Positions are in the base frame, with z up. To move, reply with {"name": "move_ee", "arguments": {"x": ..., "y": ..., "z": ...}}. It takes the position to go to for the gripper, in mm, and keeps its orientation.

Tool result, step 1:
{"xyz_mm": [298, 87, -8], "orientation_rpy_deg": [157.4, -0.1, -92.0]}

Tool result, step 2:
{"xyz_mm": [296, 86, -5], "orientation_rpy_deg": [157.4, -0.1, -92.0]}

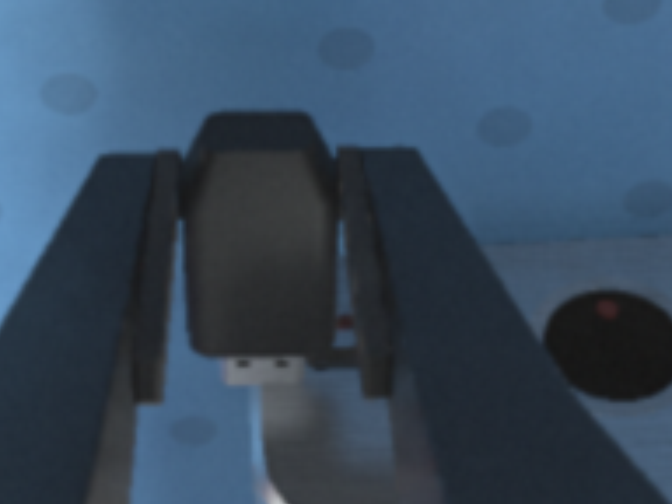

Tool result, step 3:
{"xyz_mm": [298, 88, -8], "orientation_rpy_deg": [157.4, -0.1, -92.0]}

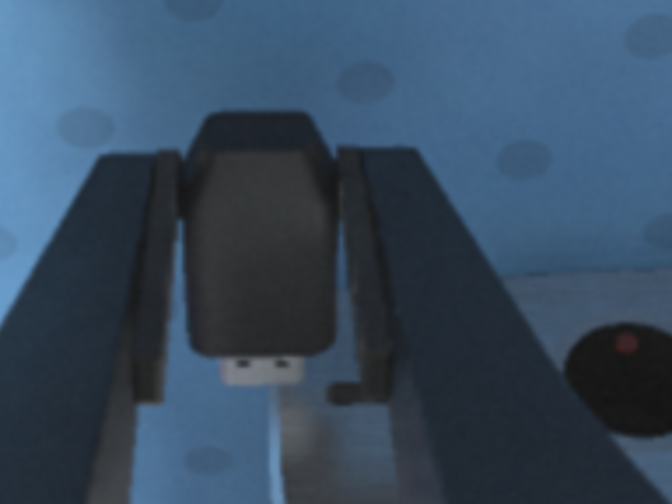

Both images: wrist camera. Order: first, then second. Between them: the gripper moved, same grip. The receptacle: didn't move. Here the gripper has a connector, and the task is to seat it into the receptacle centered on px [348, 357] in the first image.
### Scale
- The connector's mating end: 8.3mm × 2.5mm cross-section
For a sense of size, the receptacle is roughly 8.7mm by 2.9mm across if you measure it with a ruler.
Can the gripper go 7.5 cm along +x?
{"name": "move_ee", "arguments": {"x": 373, "y": 88, "z": -8}}
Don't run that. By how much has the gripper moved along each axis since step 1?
[0, 1, 0]
